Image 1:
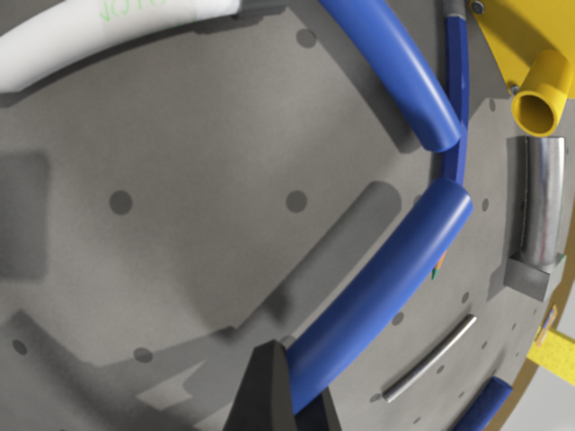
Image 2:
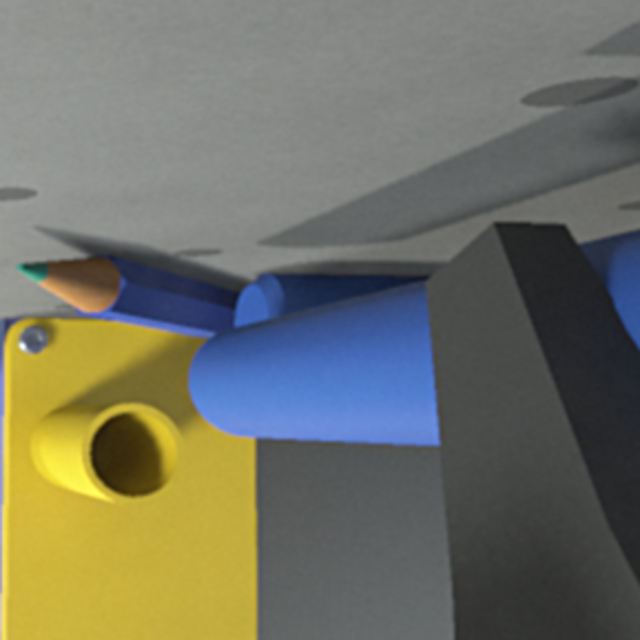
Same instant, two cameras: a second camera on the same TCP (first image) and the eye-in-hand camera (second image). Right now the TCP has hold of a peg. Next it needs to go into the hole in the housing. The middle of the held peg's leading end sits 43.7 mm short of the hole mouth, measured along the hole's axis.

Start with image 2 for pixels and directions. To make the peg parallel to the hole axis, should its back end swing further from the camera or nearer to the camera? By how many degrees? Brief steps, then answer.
If it were straight, the peg would be seen about 24° from end-on
It's seen about 21° from end-on
Its back end leans 24 - 21 = 3° nearer to the camera, so its tip points further from the camera
Answer: 3° further

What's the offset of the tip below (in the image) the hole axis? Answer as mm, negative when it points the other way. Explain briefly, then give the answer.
Tip at (241, 381), hole at (133, 454)
Gap along the axis ≈ 43.7 mm
Pushed straight in, it lands at (133, 389)
Its miss has a component of 64.4 px toward the top of the picture
Scale that way ≈ 5.41 px/mm
Offset = 64.4 / 5.41 = 11.9 mm
Answer: -11.9
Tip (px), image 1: (454, 192)
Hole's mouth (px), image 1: (534, 114)
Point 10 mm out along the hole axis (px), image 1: (526, 130)
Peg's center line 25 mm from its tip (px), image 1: (406, 258)
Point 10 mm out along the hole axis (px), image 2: (152, 456)
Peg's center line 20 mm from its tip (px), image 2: (309, 375)
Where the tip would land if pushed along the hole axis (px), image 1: (506, 114)

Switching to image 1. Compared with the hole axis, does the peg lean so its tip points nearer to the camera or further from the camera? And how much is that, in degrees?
2° nearer

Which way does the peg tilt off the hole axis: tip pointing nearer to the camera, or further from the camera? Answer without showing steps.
Nearer
